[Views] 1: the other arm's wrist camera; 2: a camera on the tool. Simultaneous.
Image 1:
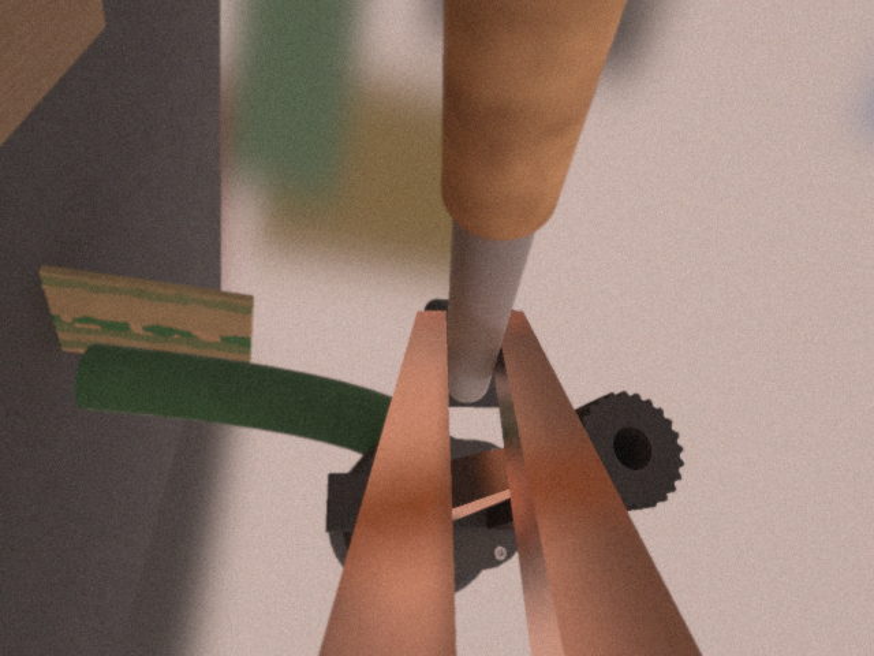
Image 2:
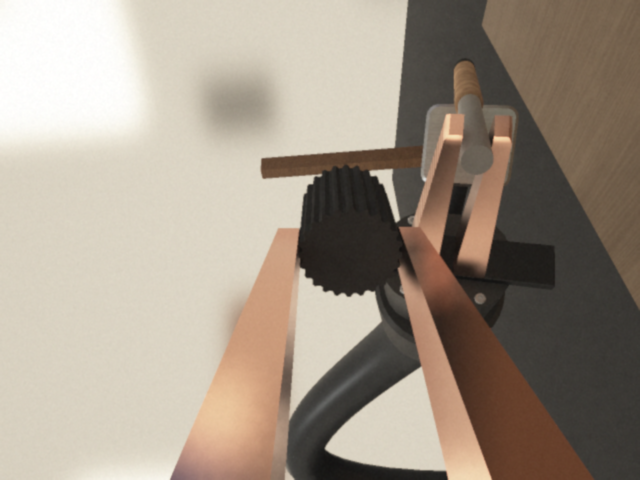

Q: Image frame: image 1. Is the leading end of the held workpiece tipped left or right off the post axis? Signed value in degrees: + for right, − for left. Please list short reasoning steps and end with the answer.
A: Leading end at [632, 448]
10 mm back along its center line: [605, 456]
If it were straight, that would be at [617, 456]
The difference has a component of 12.3 px left
At about 4.95 px/mm, that's 12.3 / 4.95 = 2.5 mm
Its rear end leans asin(2.5 / 10) = 14° that way, so its leading end points right
Answer: 14
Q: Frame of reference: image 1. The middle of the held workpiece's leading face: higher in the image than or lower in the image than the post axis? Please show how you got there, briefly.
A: Leading end at [632, 448], post at [467, 381]
Gap along the axis ≈ 11.4 mm
Pushed straight on, it lands at [653, 436]
Its miss has a component of 55.2 px down in the image
Scale that way ≈ 5.76 px/mm
Offset = 55.2 / 5.76 = 9.6 mm
Answer: lower
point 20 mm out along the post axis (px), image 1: [462, 408]
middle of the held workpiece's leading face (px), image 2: [345, 204]
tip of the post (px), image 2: [477, 160]
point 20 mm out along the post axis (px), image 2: [481, 194]
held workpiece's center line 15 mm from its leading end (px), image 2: [348, 234]
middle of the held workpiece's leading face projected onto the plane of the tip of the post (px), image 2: [353, 186]
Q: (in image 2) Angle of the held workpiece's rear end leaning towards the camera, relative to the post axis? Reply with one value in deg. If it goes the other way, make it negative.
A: 2
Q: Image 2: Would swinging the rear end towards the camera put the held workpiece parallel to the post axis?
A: no
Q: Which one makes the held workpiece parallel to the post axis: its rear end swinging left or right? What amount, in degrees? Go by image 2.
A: 14° left
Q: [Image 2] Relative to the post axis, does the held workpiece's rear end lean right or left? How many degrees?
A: 14° right
